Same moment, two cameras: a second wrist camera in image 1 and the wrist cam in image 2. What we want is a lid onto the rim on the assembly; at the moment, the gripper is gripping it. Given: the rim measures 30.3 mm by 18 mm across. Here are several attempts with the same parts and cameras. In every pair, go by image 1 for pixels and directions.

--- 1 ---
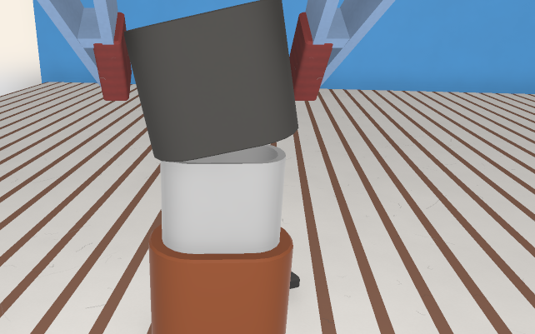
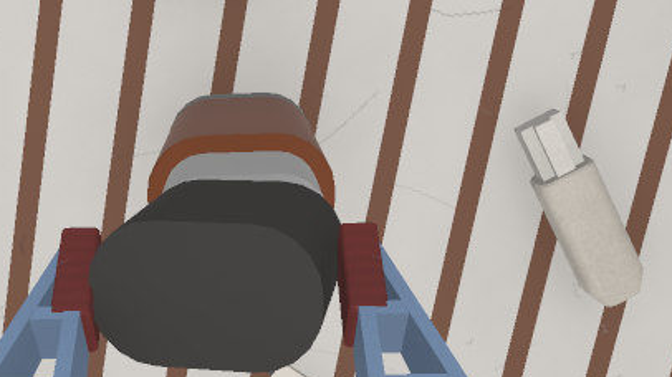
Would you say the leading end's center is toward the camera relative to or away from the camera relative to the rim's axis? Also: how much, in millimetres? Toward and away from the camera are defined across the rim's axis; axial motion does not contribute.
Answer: 2.0 mm toward
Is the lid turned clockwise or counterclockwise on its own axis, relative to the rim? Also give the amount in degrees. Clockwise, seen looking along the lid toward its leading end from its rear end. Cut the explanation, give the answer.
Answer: 1 deg clockwise
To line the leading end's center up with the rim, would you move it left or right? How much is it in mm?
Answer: 0.4 mm left
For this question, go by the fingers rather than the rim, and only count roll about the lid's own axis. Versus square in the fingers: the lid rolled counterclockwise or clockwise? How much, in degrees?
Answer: 0 deg
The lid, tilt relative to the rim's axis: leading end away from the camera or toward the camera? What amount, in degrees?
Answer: 1 deg away
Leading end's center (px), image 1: (224, 139)
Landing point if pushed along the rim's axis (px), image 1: (224, 154)
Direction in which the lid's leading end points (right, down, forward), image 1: [0.21, 0.92, 0.34]
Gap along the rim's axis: 3.8 mm

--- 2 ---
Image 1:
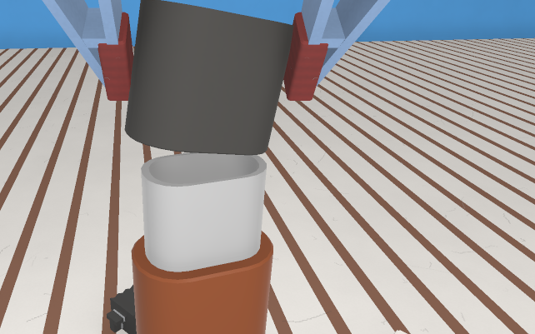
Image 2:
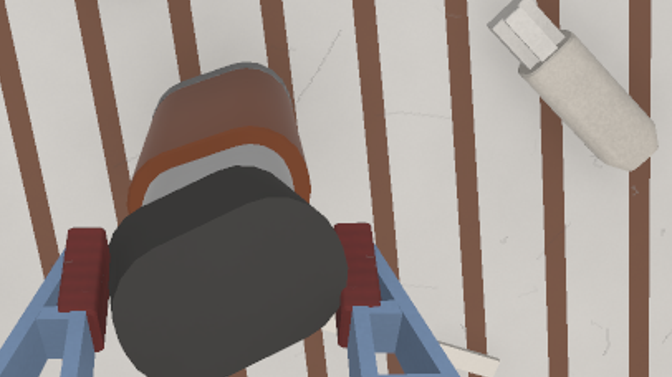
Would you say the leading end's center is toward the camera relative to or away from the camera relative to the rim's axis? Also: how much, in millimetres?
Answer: 1.1 mm away
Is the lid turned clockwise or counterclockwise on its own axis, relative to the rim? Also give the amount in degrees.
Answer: 4 deg counterclockwise
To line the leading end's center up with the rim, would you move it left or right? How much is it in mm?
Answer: 1.8 mm right
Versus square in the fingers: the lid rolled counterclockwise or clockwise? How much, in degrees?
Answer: 23 deg counterclockwise
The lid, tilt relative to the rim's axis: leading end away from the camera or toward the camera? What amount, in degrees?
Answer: 8 deg toward
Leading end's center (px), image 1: (197, 140)
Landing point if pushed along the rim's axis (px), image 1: (197, 163)
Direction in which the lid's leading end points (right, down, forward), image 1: [-0.16, 0.93, 0.32]
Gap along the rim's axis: 6.2 mm

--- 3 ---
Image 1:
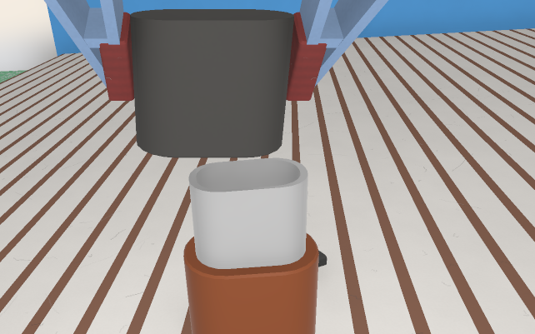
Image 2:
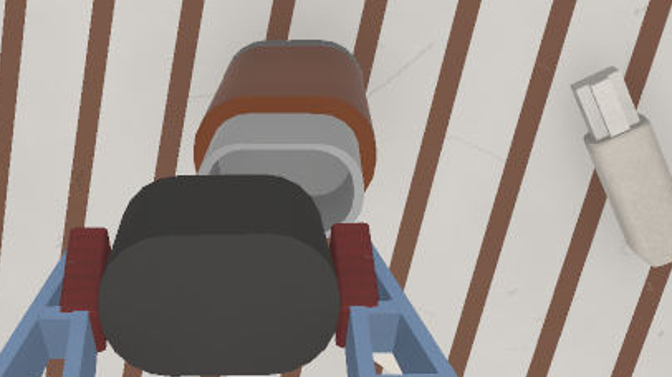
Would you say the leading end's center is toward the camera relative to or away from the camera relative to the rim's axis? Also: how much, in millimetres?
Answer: 4.8 mm toward
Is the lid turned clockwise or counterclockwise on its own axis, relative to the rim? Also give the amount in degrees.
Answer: 0 deg
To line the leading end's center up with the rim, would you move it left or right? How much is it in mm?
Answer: 9.1 mm right
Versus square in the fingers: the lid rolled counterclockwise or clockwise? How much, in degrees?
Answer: 0 deg
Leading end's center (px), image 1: (208, 140)
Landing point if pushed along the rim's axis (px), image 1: (211, 183)
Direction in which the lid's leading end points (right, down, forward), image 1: [0.00, 0.90, 0.44]
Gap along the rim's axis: 11.7 mm

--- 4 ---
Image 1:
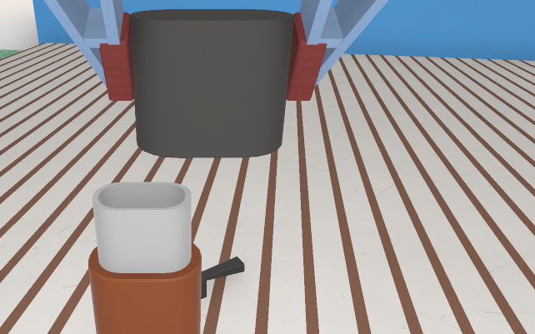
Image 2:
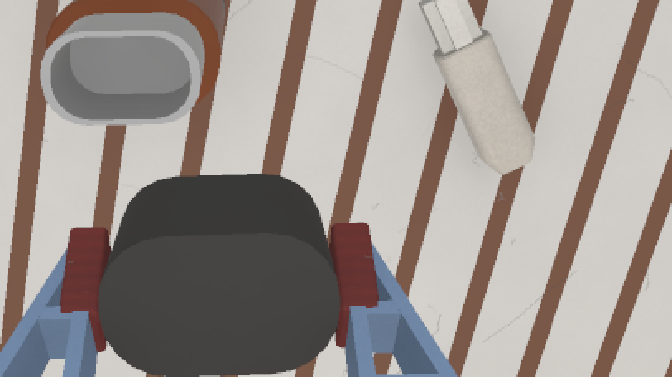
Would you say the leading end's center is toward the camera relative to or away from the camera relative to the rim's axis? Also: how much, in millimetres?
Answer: 22.6 mm toward
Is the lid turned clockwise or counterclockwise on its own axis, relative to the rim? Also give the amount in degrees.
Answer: 1 deg counterclockwise
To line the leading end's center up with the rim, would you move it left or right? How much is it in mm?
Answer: 18.2 mm left
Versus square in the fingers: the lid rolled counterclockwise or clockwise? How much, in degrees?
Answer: 1 deg counterclockwise
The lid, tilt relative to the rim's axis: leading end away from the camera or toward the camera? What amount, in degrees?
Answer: 1 deg toward
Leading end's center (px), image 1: (208, 140)
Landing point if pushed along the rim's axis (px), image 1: (206, 234)
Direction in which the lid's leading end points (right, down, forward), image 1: [0.00, 0.90, 0.44]
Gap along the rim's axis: 26.8 mm
